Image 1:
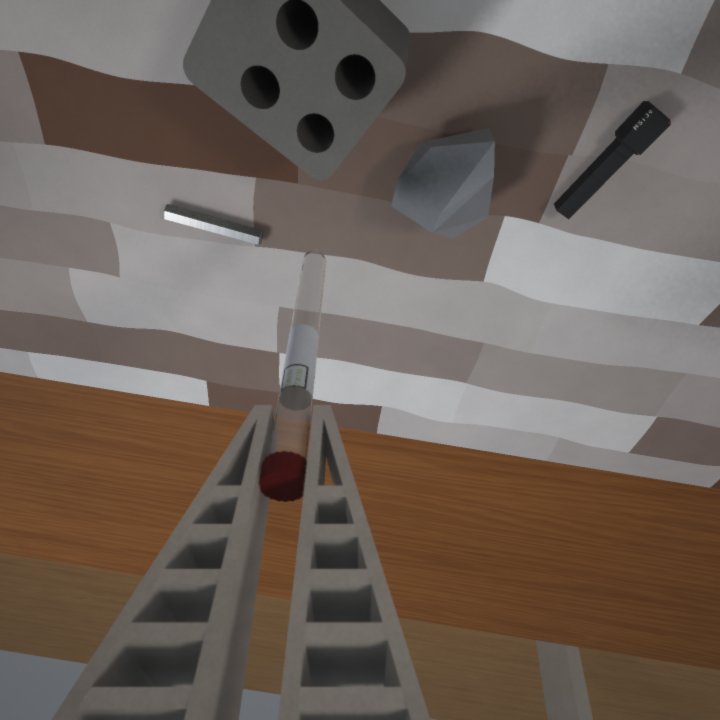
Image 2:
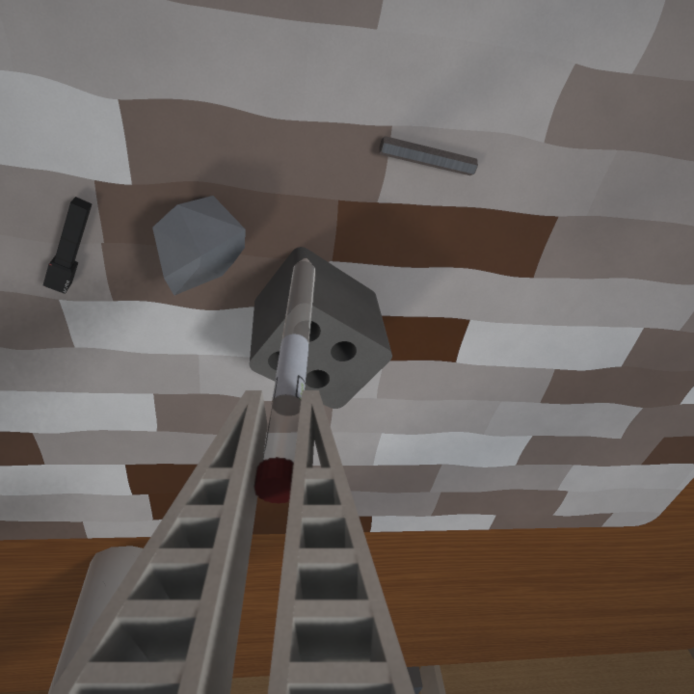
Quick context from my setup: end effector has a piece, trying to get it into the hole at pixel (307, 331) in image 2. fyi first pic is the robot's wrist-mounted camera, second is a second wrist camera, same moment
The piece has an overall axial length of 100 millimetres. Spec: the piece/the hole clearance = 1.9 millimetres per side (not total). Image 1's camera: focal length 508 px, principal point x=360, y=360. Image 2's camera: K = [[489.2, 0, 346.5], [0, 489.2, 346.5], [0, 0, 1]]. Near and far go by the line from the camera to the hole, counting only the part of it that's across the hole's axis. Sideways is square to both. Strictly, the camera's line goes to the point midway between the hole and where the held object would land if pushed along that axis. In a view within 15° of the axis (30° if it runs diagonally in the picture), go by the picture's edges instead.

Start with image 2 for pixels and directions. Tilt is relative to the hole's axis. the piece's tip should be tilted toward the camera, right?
no
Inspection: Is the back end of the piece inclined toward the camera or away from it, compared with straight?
The back end is inclined 2° away from the camera.
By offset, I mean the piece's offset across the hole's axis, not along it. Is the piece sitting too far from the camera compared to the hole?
No
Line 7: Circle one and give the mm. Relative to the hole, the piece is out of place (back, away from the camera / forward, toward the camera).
Forward, toward the camera, 38 mm
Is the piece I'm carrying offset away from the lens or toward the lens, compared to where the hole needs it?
It's offset toward the lens.
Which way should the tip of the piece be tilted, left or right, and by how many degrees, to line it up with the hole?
Left, 6 degrees
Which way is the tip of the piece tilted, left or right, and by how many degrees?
Right, 6 degrees
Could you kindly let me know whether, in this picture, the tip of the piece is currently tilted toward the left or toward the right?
The tip is tilted toward the right.
